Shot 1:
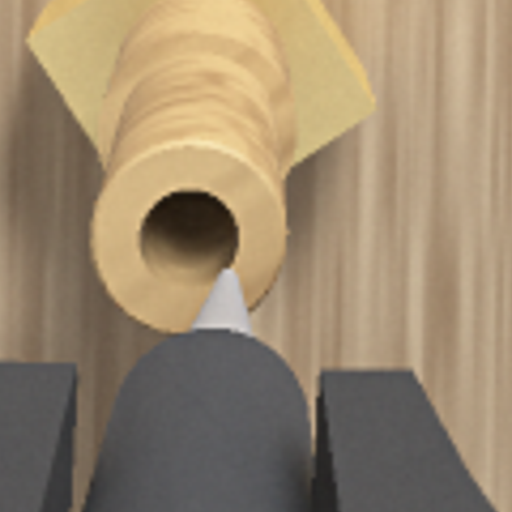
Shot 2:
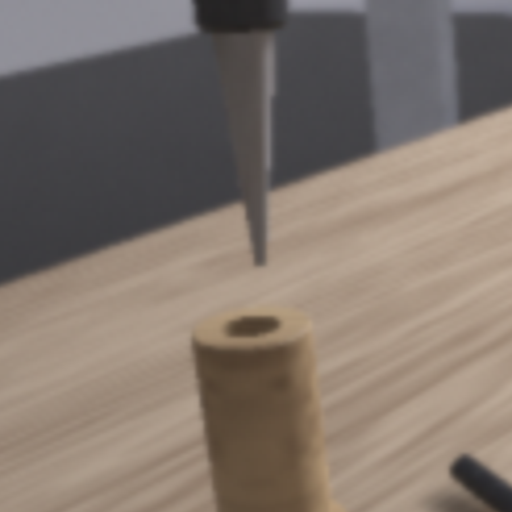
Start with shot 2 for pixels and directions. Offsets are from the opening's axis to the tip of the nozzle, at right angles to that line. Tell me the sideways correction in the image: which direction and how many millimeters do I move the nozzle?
Left, 2.2 mm
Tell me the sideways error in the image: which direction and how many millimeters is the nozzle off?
Right, 2.2 mm
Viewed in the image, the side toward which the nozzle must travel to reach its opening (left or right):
Left
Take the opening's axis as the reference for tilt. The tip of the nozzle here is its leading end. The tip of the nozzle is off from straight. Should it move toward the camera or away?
away
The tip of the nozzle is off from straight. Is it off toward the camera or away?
toward
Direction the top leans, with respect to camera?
Away from the camera.
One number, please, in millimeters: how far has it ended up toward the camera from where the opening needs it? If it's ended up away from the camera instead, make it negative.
+2.2 mm
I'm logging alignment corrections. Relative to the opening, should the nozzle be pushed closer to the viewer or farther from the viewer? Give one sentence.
It should be pushed farther from the viewer.
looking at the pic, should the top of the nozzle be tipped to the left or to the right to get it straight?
left
